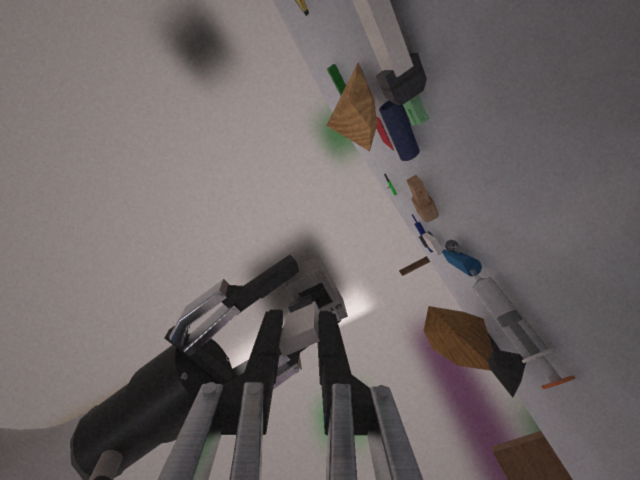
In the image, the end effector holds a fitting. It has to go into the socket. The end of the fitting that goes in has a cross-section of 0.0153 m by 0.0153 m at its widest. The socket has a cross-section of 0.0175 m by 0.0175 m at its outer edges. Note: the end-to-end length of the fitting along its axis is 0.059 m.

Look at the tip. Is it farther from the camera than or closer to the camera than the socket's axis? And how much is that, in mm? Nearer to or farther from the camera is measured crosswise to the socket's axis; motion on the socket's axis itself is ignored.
farther, 4.7 mm
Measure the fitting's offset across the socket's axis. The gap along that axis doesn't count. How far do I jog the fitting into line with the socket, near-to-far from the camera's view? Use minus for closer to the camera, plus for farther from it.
-4.7 mm
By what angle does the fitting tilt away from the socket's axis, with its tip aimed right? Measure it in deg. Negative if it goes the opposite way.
3
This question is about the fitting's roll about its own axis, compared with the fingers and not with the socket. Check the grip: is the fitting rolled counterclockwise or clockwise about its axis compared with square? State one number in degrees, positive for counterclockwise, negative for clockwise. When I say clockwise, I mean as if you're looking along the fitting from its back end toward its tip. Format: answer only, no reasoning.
26
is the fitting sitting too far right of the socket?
no
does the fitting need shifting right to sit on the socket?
yes
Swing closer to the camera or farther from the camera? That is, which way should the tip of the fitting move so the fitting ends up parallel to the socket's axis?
closer
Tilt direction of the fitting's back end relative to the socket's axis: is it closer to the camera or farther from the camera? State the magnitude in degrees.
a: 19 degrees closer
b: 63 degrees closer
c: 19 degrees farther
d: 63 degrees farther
a
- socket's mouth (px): (315, 297)
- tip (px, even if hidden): (304, 306)
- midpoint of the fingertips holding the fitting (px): (300, 323)
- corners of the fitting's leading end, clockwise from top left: (294, 302), (308, 296), (315, 310), (300, 316)
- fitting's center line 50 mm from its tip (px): (299, 335)
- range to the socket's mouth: 19.0 cm
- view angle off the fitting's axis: 17 degrees
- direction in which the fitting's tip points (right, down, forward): [-0.01, -0.04, 1.00]
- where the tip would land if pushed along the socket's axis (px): (304, 304)
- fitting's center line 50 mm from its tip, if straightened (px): (307, 363)
